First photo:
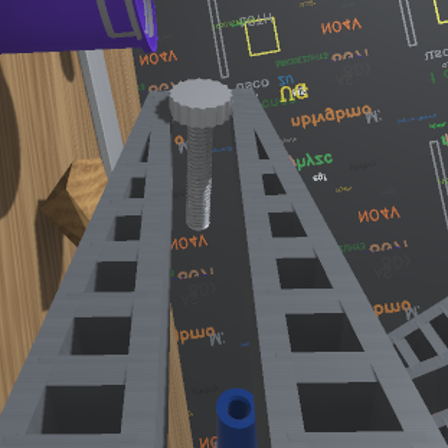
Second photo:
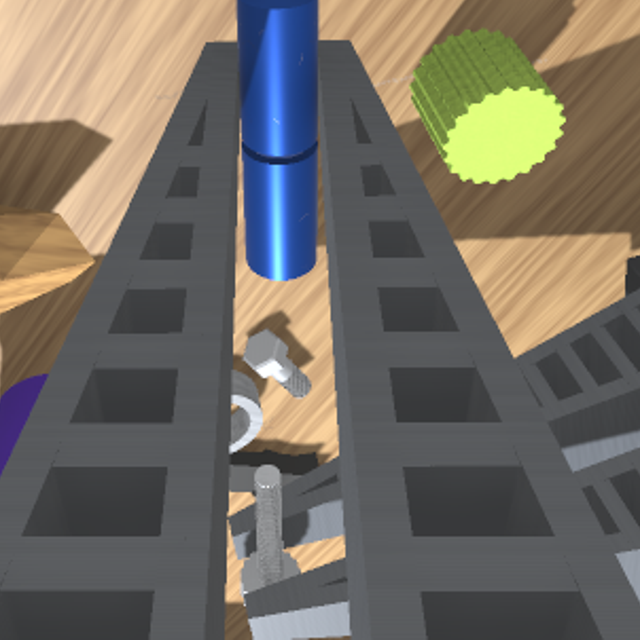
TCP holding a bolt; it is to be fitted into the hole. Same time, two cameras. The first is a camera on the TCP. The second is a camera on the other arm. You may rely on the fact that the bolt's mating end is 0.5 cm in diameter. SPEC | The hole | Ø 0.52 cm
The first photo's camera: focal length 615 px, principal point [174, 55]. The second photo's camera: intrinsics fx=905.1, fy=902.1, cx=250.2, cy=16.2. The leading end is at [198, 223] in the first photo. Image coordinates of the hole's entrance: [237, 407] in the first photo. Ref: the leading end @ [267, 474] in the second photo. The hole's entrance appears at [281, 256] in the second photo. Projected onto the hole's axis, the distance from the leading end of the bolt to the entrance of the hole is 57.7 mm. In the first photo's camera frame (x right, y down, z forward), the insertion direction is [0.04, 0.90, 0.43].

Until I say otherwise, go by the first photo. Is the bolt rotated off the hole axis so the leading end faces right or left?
left
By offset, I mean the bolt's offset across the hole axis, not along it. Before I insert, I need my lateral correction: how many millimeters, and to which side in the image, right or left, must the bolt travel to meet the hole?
8.4 mm, right
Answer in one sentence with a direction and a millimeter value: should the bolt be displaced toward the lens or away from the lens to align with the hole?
It should be displaced 1.1 mm toward the lens.
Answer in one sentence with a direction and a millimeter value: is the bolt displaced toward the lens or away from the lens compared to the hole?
It is displaced 1.1 mm away from the lens.
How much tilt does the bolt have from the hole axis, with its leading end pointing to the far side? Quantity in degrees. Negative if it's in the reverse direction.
-1
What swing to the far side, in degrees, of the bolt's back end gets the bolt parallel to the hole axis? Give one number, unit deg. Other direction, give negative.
-1
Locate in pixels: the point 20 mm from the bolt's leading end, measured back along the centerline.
[199, 143]
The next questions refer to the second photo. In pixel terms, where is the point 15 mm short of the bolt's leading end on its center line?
[269, 531]
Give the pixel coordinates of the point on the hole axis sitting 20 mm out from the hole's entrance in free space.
[283, 355]
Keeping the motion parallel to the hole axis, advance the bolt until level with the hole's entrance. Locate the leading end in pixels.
[260, 223]
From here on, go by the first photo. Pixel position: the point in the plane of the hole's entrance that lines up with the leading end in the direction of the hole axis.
[204, 402]
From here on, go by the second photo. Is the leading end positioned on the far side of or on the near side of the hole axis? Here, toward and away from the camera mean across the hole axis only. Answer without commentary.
far side
